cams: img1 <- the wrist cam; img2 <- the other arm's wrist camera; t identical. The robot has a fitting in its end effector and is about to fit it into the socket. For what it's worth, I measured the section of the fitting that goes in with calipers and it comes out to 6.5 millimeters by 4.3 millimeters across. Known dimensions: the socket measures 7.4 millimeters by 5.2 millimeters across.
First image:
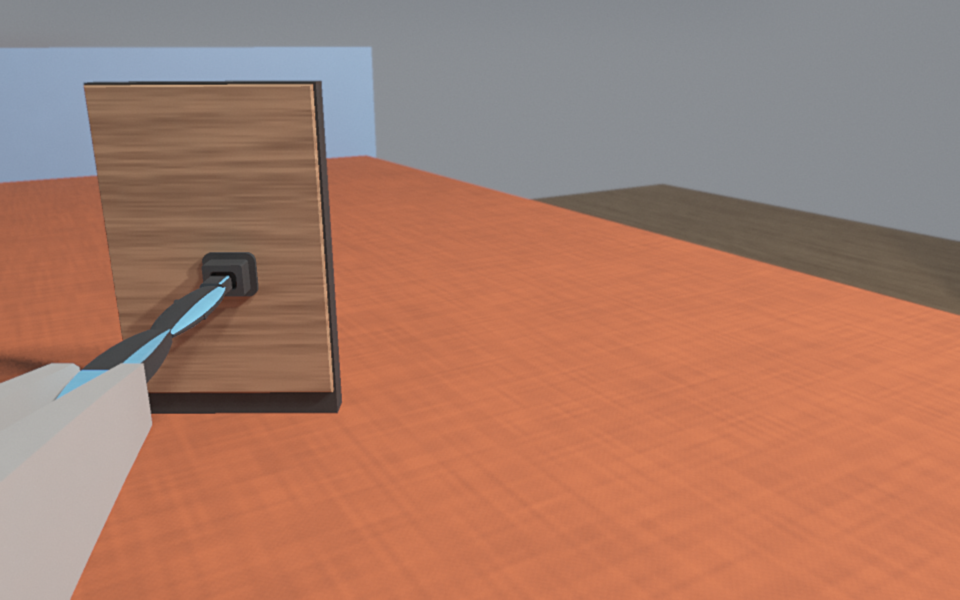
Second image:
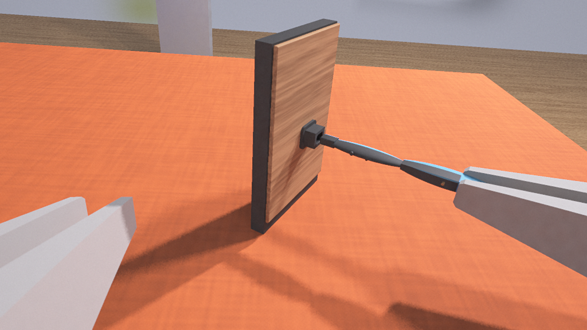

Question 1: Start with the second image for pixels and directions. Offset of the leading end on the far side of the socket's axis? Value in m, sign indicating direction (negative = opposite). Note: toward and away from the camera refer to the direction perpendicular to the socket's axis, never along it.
0.0000
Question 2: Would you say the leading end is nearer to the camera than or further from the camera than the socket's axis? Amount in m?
0.0000 m
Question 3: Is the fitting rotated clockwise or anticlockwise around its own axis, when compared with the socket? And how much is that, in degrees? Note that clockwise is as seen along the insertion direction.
0°
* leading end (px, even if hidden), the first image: x=221, y=282
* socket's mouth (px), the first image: x=223, y=281
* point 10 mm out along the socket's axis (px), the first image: x=211, y=291
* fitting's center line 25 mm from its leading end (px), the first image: x=190, y=309
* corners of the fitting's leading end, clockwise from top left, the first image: x=211, y=276, x=230, y=276, x=231, y=288, x=212, y=288
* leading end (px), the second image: x=322, y=138
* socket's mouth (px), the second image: x=319, y=137
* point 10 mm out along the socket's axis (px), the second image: x=336, y=143
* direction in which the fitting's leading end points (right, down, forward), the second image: [-0.87, -0.31, 0.39]
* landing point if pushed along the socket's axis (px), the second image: x=319, y=137
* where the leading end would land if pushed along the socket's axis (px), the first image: x=223, y=281
